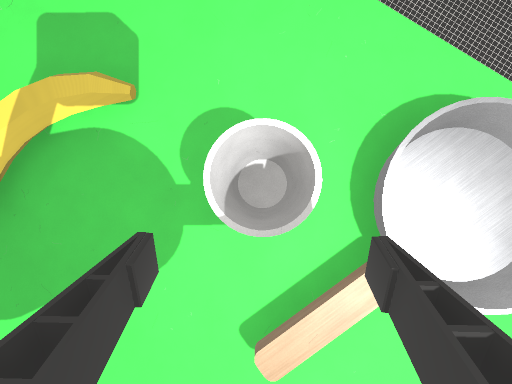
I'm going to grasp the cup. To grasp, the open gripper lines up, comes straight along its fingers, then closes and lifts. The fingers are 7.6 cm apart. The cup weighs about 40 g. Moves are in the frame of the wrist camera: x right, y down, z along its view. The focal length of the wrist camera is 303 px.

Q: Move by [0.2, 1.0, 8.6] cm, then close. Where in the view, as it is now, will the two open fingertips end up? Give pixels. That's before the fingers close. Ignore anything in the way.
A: [202, 242] and [320, 244]

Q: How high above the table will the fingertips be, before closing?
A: 3.3 cm

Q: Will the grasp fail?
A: Yes
